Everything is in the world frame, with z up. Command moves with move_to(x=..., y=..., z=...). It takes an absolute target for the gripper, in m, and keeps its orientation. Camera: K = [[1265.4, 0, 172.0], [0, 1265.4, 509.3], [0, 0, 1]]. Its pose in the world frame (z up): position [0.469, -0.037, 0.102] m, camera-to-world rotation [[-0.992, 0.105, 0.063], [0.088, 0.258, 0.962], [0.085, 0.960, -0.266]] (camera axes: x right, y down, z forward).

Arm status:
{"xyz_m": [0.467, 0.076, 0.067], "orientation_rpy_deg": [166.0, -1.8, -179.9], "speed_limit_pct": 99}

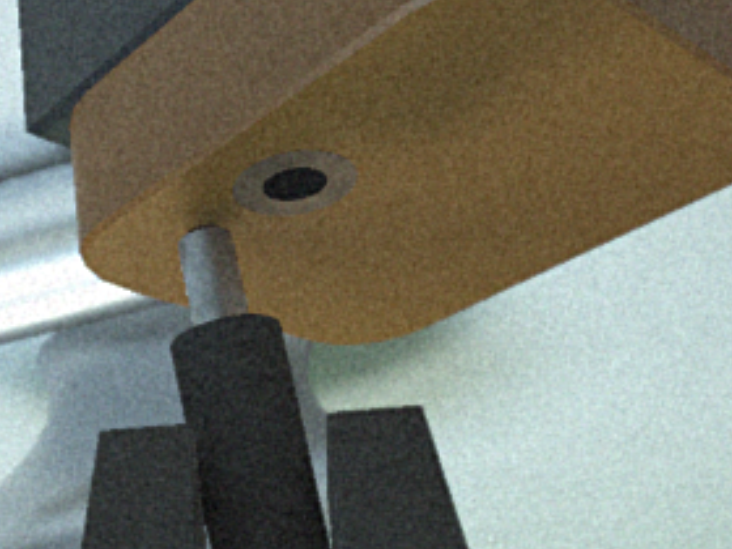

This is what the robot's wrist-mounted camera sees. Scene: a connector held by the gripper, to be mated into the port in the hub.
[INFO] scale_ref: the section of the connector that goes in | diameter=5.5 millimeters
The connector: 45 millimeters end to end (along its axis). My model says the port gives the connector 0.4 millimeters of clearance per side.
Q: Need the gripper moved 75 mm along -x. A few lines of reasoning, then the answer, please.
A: Now at [0.467, 0.076, 0.067]
Move by [-0.075, 0.000, 0.000]
x: 0.467 - 0.075 = 0.392
y: 0.076 + 0.000 = 0.076
z: 0.067 + 0.000 = 0.067
=> move_to(x=0.392, y=0.076, z=0.067)
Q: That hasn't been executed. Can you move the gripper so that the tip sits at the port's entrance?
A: move_to(x=0.458, y=0.072, z=0.065)
